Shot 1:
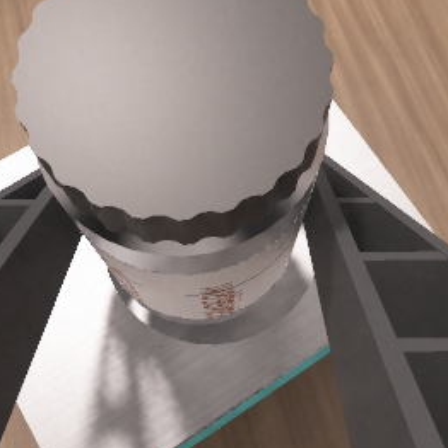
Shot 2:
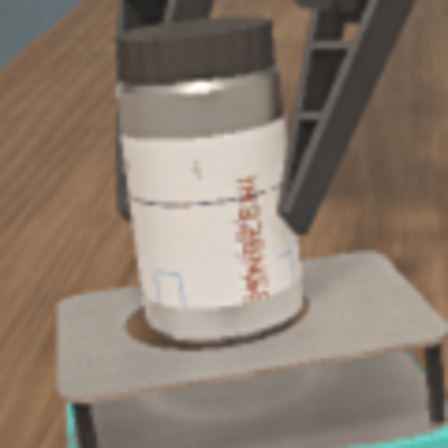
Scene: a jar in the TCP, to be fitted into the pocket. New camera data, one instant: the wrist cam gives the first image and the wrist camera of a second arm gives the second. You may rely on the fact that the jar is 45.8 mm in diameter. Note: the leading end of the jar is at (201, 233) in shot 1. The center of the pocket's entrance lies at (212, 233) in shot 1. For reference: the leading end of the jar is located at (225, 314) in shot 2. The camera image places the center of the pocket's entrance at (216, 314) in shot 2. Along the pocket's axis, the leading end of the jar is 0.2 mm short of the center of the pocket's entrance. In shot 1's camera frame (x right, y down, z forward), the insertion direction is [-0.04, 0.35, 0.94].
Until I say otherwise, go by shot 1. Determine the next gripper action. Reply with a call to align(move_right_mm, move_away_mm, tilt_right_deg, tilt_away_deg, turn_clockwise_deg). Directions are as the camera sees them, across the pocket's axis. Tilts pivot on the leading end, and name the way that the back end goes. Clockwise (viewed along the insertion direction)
align(2.9, -0.5, 0, 0, 0)
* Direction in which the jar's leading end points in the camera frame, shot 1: [-0.03, 0.35, 0.94]
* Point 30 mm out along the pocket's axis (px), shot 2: (204, 215)
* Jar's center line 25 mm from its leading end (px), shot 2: (215, 231)
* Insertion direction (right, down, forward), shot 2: [0.07, 0.96, 0.25]
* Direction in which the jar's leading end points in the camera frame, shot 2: [0.07, 0.96, 0.26]
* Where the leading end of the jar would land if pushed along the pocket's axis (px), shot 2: (225, 314)
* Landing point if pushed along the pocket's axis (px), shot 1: (201, 233)
